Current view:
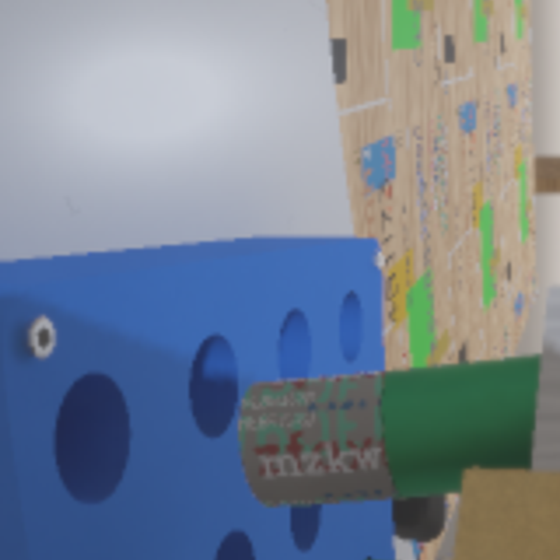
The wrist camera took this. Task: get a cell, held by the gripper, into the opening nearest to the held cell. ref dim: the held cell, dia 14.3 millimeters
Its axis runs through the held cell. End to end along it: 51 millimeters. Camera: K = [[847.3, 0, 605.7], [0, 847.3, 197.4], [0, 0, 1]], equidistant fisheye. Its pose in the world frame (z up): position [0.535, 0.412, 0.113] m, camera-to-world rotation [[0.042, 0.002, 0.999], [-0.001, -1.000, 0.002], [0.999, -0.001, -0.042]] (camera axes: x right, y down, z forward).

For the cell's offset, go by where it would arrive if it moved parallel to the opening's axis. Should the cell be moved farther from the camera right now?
No
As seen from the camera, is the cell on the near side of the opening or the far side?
far
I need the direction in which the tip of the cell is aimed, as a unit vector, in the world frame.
[-0.12, -0.12, -0.99]
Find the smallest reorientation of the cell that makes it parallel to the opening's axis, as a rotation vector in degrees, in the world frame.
[7, -7, 0]
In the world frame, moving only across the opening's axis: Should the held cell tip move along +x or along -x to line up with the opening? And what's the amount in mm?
4.9 mm -x
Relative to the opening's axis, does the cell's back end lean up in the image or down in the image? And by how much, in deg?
8.6 deg up
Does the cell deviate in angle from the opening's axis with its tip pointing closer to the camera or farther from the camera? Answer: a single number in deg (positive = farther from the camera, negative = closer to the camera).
-4.4
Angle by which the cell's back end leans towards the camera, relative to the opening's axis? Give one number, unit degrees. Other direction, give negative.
-4.4
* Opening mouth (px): (94, 438)
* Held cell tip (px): (260, 444)
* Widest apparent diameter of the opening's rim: 133 px
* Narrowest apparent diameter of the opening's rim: 76 px
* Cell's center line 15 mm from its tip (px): (385, 435)
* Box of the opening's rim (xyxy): [54, 372, 130, 504]
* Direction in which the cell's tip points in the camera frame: [-0.99, 0.12, -0.08]
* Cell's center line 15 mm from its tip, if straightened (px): (383, 455)
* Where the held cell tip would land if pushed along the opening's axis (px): (116, 428)
